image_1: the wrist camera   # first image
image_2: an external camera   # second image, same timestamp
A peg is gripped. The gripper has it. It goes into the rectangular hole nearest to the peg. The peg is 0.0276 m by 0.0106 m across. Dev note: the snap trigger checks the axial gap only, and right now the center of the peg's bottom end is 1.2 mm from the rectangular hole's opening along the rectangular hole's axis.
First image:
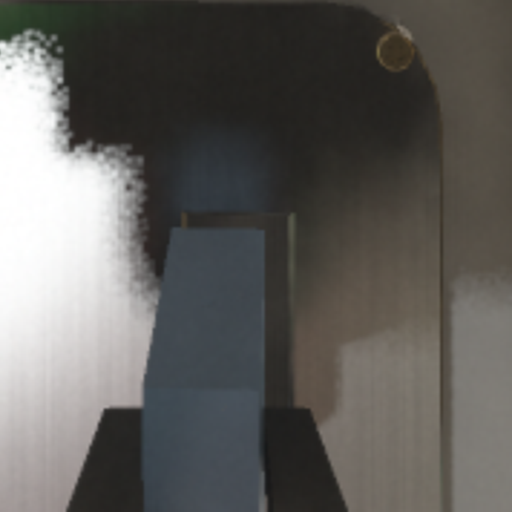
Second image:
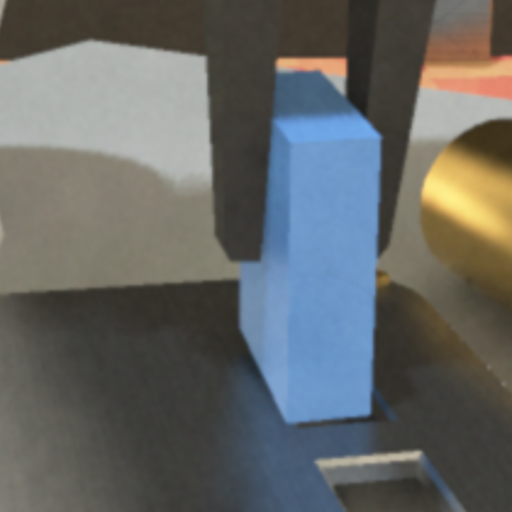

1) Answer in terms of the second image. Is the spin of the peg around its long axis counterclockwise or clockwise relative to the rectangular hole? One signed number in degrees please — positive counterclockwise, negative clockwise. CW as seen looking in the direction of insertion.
0.0

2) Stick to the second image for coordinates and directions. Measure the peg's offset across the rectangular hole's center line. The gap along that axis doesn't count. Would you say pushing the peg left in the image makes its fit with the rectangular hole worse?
Yes

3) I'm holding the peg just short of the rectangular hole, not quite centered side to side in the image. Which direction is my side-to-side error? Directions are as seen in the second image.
Leftward.

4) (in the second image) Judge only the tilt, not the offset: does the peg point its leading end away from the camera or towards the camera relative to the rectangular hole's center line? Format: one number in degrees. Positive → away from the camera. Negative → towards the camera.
4.1

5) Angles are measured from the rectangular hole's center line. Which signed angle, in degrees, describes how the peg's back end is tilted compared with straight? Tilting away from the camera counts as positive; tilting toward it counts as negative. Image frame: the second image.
-4.1°

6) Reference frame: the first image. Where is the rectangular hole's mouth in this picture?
(237, 343)

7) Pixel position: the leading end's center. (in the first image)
(218, 347)

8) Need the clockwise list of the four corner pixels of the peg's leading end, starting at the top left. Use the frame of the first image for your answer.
(172, 227), (265, 229), (265, 466), (172, 464)

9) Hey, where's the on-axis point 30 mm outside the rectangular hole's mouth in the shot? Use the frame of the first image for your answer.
(234, 471)

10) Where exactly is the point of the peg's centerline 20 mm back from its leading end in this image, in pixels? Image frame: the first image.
(209, 442)

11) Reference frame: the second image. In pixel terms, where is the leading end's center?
(301, 368)

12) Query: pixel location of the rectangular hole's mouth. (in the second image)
(317, 376)

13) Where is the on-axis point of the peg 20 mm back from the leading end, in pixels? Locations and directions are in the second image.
(304, 226)

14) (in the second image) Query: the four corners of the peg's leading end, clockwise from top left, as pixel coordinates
(239, 327), (314, 320), (370, 414), (286, 423)

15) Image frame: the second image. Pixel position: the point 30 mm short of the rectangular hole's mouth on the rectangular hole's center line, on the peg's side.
(323, 155)

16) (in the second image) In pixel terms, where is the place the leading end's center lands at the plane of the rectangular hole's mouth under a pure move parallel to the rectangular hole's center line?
(301, 377)

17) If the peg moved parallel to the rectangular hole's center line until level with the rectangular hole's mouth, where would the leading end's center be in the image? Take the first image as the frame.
(219, 343)

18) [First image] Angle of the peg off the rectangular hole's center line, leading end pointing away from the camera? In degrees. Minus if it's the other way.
-4.0

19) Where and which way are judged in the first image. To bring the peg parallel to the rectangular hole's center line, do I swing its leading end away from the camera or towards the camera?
Away
